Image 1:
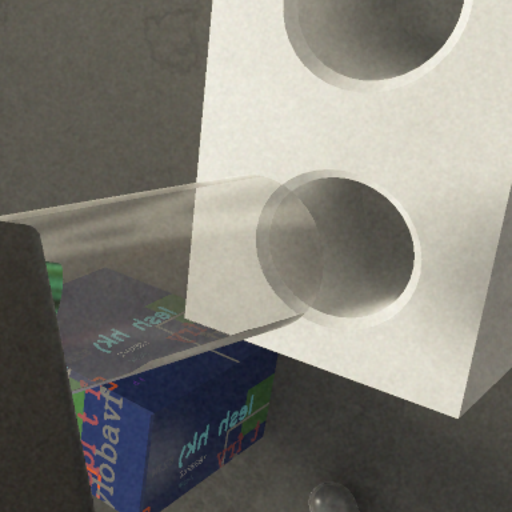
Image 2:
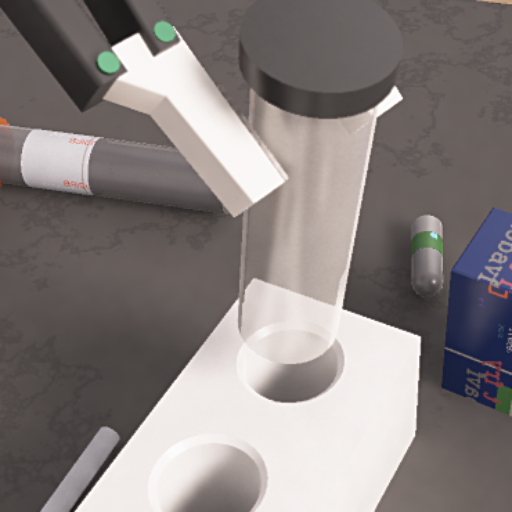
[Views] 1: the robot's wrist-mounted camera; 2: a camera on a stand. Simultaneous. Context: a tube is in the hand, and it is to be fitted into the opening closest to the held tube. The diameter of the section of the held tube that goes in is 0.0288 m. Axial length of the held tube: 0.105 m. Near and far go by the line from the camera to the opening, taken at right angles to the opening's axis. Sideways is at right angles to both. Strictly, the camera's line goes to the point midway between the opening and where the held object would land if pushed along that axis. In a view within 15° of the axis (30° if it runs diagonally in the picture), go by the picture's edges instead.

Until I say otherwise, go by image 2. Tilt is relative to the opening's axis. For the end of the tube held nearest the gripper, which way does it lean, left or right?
right
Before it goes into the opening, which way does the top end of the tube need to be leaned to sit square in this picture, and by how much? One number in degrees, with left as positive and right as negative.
7°
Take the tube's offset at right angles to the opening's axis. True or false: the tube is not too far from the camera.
True
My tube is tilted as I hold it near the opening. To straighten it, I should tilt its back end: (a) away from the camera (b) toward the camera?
a
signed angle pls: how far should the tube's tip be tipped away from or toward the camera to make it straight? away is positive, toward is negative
-7°
